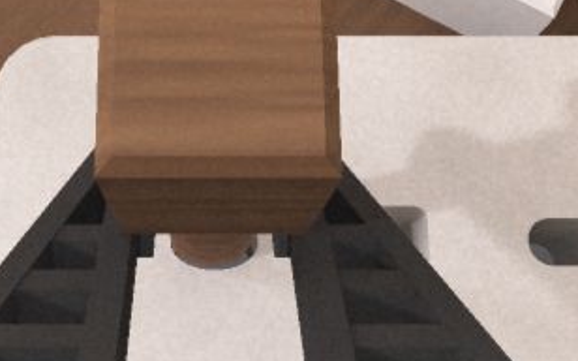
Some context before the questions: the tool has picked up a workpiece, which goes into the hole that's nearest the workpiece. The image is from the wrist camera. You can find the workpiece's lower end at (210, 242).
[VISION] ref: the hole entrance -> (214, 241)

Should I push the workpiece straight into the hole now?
Yes. It's lined up and straight, so guide it straight in.

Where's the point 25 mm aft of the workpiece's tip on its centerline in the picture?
(211, 205)

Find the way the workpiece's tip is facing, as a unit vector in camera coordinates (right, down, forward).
[0.00, 0.27, 0.96]

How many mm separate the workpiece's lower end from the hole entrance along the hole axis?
Can't tell exactly when looking along the axis: roughly 0 to 12 mm. A look from the side would help.

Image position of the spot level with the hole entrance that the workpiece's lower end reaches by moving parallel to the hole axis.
(210, 243)

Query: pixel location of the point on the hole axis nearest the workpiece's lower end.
(214, 240)
